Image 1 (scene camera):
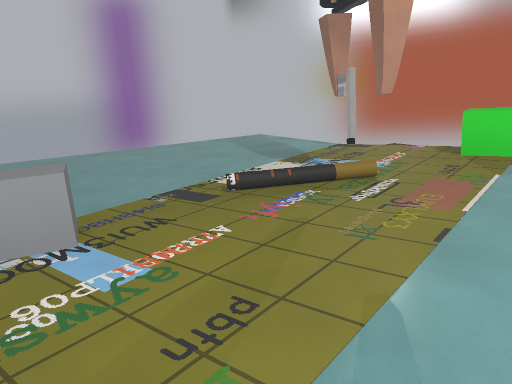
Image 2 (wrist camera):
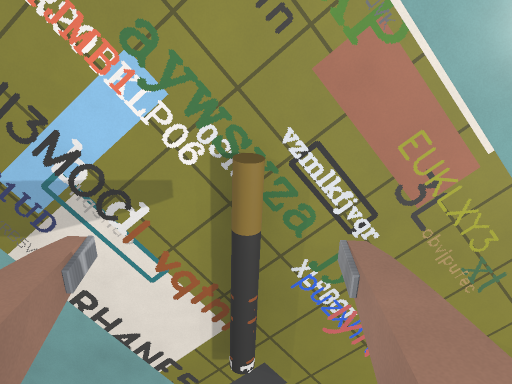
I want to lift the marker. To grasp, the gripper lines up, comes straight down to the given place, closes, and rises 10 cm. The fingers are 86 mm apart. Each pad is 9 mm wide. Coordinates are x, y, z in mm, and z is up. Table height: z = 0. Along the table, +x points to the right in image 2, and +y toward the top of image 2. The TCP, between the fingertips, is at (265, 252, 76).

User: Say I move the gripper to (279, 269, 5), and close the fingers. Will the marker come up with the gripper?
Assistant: No.

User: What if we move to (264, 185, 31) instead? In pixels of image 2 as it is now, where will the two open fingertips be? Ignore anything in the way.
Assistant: (146, 309) and (309, 311)

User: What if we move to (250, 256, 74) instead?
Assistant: (51, 233) and (294, 237)

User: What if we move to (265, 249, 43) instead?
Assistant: (125, 212) and (324, 216)
